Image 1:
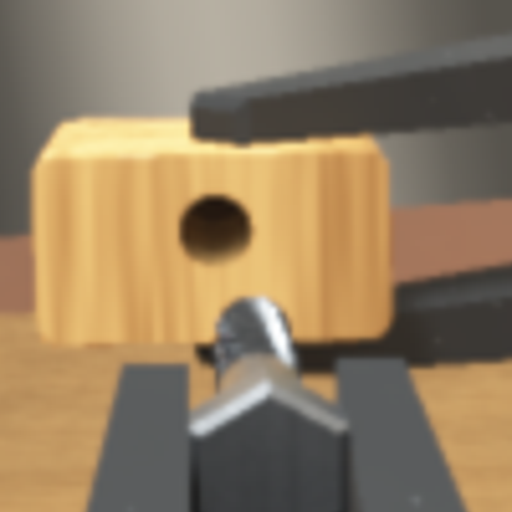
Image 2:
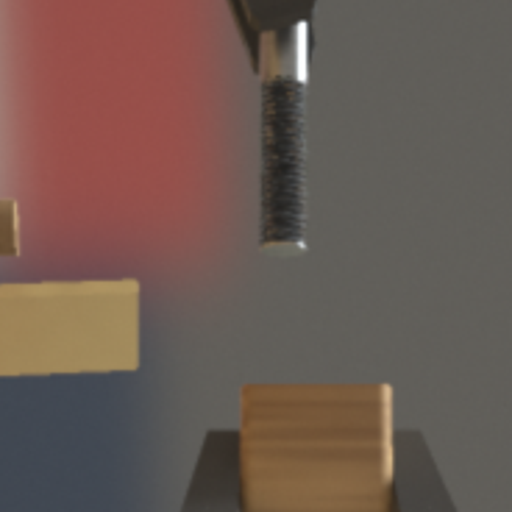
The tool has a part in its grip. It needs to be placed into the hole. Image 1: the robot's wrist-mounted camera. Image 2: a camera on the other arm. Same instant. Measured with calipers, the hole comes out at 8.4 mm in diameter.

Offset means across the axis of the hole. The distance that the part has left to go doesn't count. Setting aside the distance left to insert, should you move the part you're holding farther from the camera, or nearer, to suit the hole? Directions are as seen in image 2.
Farther

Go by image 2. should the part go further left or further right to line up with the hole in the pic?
further right
